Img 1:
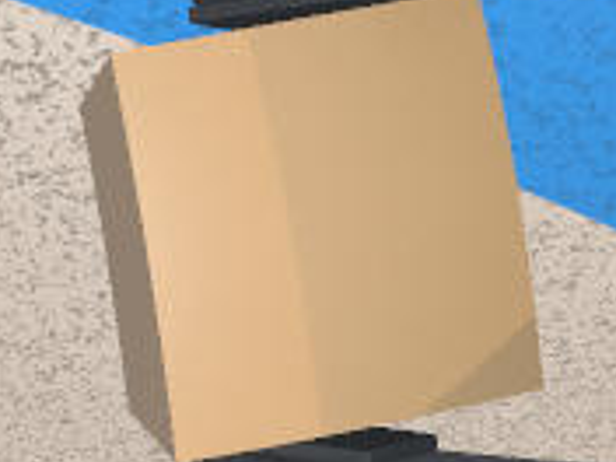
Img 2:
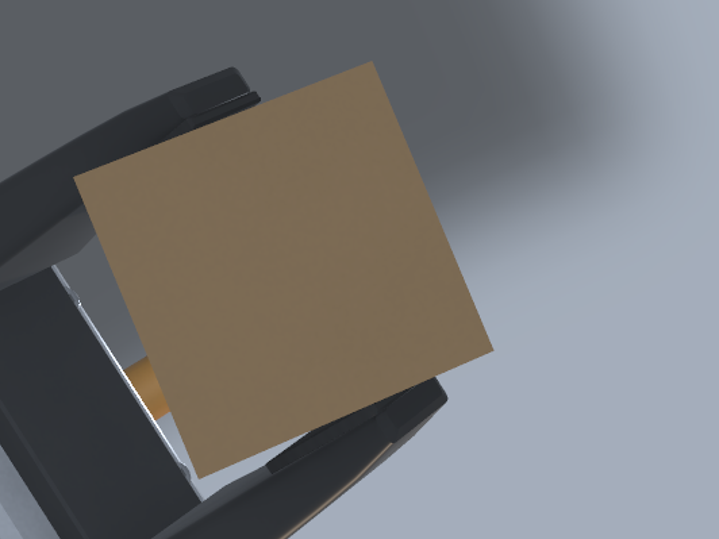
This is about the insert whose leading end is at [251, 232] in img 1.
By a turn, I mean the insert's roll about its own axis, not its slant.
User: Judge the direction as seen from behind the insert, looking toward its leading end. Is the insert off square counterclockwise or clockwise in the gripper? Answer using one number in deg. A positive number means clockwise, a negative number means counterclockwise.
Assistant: -9.9
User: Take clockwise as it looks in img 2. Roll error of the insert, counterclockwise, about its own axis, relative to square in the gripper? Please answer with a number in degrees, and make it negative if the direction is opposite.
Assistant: -9.9
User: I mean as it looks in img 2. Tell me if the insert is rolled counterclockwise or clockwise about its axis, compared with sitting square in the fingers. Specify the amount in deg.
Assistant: clockwise, 9.9°
